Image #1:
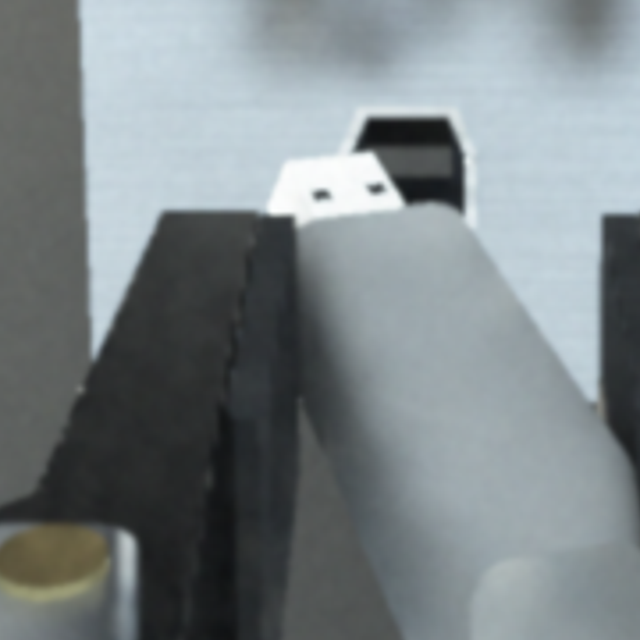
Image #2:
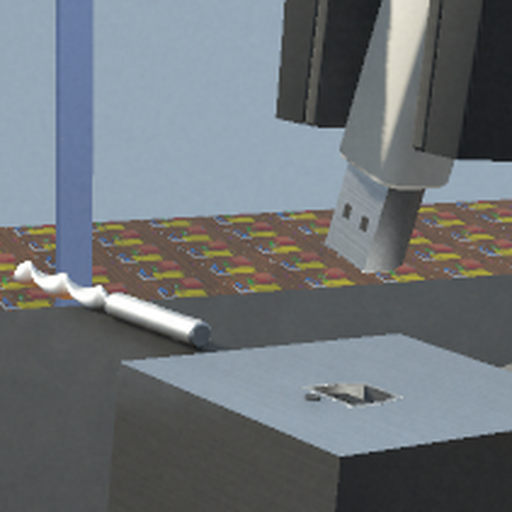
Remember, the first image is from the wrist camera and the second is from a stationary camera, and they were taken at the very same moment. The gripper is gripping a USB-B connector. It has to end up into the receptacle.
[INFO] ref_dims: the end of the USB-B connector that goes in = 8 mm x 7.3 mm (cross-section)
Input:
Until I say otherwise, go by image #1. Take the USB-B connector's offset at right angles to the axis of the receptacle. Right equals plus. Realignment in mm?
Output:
5.2 mm
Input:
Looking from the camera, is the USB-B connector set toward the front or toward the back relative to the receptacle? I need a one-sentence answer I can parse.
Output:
It is set toward the front.
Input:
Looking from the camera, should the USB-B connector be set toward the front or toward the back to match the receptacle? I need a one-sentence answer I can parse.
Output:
It should be set toward the back.
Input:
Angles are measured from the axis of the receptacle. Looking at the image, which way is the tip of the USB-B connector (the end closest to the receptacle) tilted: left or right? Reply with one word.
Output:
left
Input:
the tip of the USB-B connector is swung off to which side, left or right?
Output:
left
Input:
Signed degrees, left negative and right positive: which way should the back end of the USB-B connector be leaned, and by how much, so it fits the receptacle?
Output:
-16°
